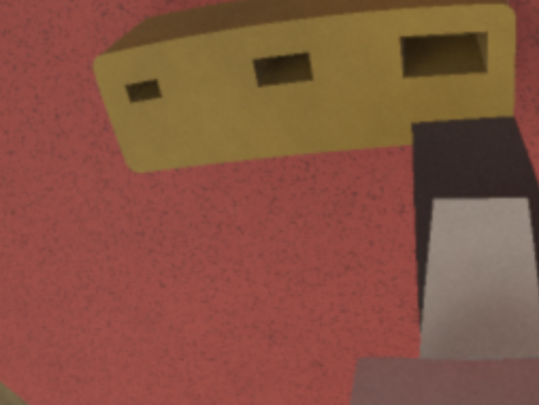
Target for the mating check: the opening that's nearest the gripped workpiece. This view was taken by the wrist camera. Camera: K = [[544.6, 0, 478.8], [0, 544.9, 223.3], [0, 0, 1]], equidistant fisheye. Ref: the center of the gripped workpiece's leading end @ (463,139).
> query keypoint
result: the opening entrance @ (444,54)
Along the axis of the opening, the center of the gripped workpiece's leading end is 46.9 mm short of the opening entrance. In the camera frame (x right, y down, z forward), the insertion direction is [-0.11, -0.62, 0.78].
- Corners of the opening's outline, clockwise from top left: (399,36), (487,31), (487,73), (402,78)
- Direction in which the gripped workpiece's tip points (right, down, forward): [-0.12, -0.63, 0.77]
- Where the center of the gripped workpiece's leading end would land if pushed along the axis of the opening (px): (453,80)
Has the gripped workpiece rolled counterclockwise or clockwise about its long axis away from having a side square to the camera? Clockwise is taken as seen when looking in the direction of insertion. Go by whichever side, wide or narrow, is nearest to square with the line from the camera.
Clockwise
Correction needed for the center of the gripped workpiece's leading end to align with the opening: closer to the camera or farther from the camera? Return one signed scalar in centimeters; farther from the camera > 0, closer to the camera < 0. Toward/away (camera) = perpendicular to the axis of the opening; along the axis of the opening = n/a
-1.1
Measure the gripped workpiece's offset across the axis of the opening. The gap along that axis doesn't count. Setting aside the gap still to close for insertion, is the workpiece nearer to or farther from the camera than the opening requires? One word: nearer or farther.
farther
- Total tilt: 1 degree
